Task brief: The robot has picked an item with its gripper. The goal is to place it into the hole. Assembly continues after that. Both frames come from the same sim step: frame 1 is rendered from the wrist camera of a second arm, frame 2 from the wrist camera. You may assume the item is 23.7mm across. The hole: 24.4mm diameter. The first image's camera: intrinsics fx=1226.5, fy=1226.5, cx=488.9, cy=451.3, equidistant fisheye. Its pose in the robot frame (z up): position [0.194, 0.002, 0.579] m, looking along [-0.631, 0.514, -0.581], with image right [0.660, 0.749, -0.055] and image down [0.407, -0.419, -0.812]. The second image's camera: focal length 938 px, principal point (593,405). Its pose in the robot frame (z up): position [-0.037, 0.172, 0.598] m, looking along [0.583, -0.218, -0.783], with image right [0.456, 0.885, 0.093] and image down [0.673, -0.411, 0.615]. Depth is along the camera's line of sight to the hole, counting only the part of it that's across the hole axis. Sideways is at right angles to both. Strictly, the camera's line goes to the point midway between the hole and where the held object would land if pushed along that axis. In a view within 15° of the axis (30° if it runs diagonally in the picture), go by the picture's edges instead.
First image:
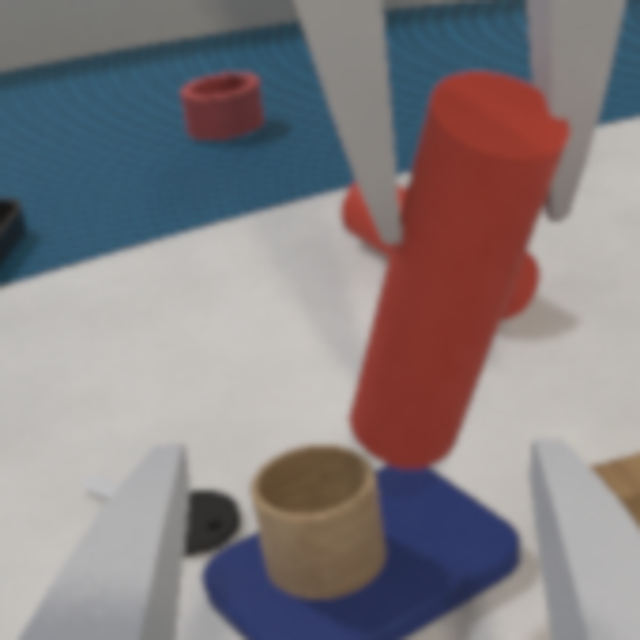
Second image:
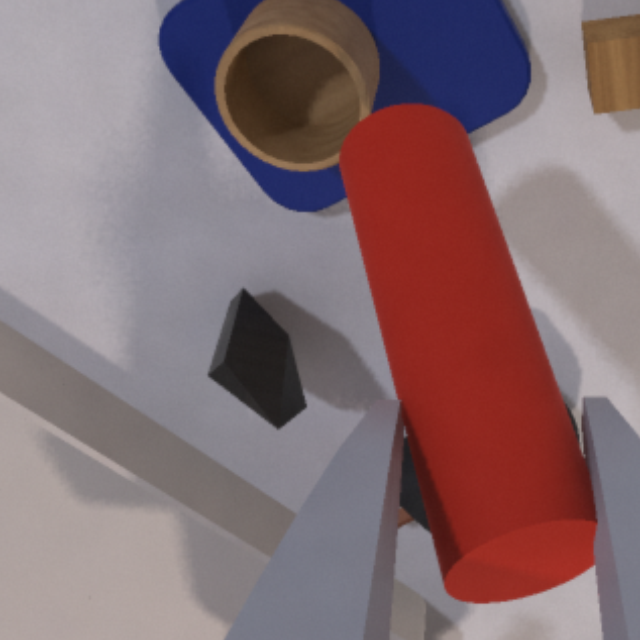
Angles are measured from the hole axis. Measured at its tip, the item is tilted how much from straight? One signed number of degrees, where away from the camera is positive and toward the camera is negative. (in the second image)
-13°

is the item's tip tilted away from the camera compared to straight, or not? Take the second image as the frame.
no

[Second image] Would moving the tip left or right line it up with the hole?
Left

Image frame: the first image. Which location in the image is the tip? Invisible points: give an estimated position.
(404,423)

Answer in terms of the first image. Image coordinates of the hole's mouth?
(312,479)

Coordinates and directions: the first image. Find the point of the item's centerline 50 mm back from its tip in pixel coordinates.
(457,251)

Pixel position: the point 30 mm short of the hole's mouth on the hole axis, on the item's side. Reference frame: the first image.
(292,363)

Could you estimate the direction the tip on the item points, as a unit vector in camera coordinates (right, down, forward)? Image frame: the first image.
[-0.24, 0.61, 0.76]

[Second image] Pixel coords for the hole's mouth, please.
(293,101)

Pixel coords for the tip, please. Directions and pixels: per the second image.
(406,157)

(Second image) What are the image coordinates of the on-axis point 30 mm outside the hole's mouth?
(263,169)

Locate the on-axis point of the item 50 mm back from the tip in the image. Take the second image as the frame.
(473,378)

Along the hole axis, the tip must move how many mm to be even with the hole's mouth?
14 mm

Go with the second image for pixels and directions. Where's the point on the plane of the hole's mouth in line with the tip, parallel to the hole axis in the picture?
(410,128)

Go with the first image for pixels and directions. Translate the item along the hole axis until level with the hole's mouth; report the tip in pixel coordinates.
(410,476)

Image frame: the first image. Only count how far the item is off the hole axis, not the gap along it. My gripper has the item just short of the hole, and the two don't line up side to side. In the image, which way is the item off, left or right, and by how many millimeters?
Right, 21 mm

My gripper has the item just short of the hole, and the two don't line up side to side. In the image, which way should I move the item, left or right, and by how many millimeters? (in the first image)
Left, 21 mm
